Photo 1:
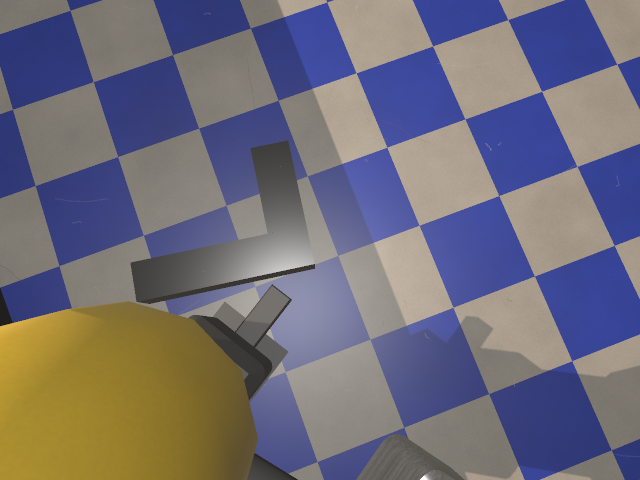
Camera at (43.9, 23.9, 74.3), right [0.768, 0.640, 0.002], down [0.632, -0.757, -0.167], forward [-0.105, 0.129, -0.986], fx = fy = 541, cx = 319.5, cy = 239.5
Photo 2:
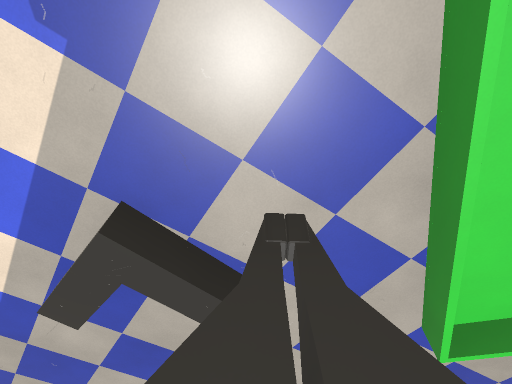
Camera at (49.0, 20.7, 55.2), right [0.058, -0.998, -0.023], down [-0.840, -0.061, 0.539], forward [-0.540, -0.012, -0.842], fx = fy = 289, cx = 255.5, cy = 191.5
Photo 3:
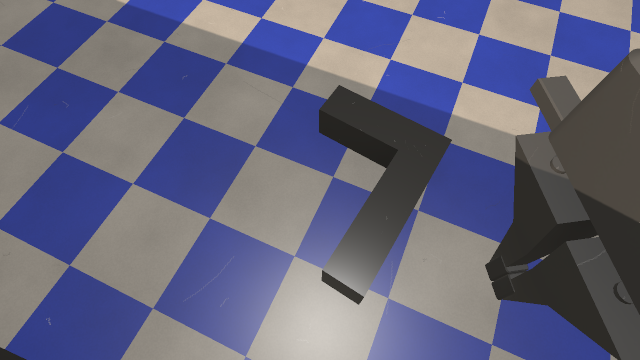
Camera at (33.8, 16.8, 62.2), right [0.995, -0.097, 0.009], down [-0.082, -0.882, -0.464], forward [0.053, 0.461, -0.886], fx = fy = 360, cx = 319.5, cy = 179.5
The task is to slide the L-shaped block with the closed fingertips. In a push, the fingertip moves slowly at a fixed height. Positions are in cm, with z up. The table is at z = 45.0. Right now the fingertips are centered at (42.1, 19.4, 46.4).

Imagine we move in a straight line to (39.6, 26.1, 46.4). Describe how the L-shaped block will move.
It slides, and turns counterclockwise by about 20° (seen from above).
